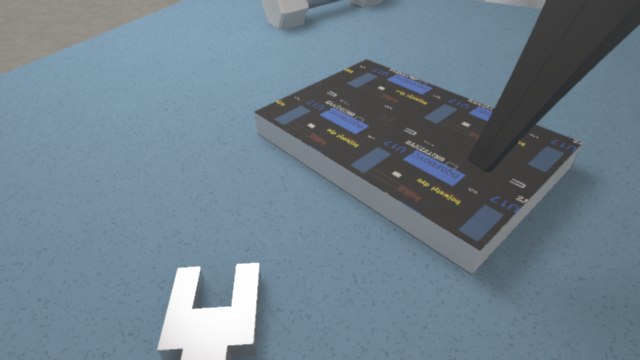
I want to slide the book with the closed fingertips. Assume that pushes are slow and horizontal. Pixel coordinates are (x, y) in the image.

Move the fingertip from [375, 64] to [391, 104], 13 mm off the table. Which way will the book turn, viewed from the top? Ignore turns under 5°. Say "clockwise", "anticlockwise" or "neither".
anticlockwise
